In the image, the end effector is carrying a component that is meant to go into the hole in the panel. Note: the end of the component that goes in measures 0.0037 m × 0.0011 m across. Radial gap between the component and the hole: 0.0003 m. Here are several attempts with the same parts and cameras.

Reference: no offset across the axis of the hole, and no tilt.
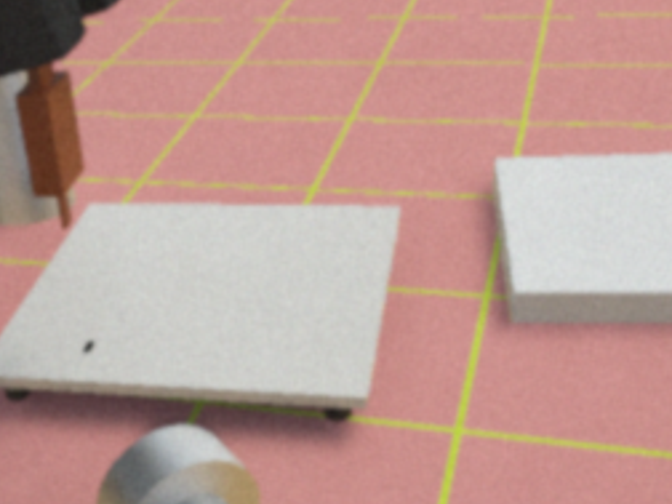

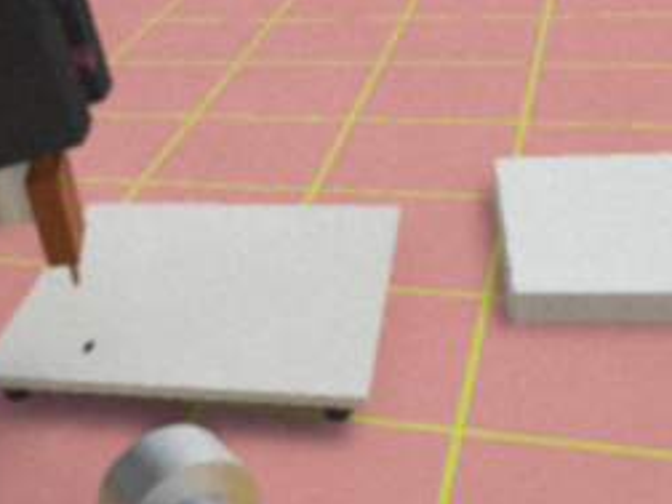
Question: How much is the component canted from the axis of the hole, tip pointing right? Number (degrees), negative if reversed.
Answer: 4

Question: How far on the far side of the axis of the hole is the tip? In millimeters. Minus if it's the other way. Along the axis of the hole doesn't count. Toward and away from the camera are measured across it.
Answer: -2.6

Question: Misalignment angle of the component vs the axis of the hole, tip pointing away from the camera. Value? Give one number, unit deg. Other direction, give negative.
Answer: 10

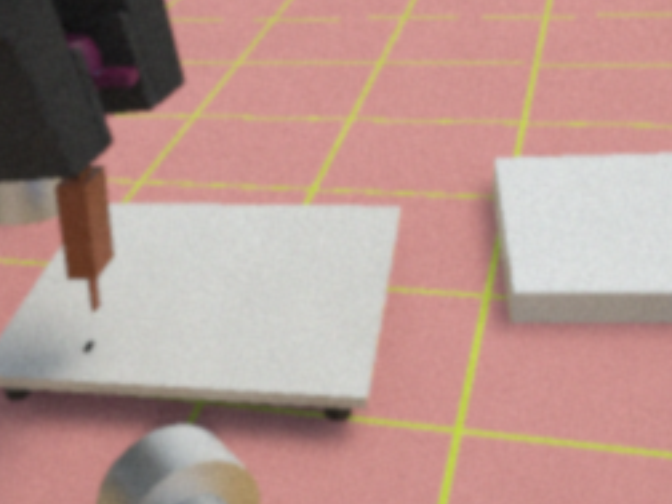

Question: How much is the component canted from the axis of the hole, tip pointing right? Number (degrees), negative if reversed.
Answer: -2

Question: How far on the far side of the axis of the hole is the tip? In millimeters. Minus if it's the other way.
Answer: -1.0

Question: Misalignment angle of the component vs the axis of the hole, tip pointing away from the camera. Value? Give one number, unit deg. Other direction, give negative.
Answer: -5

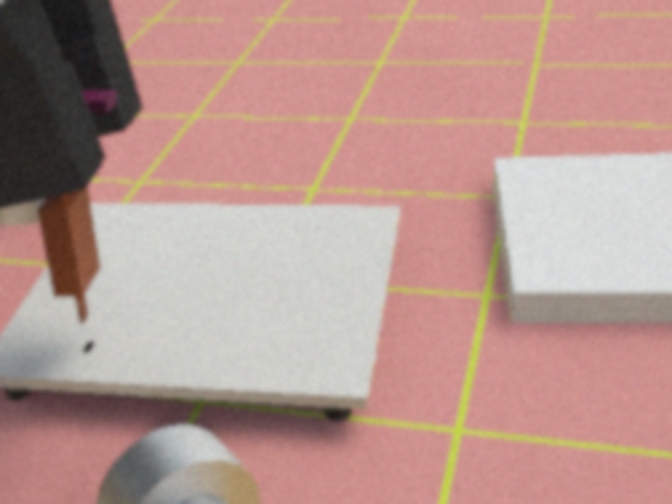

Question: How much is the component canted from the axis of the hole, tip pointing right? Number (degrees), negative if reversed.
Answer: 0

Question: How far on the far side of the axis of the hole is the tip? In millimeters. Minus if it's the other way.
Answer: 0.1

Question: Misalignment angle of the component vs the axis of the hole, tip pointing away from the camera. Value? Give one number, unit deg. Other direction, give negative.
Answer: 0
